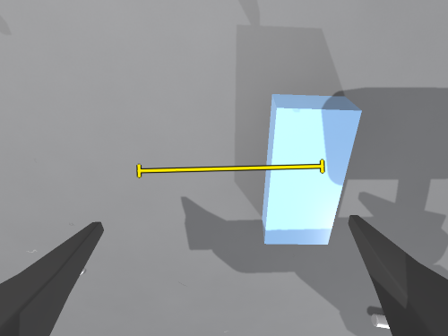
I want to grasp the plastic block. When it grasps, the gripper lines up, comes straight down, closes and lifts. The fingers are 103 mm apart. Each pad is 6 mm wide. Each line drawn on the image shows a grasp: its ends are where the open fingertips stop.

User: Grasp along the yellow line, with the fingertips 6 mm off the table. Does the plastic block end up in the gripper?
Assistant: No.
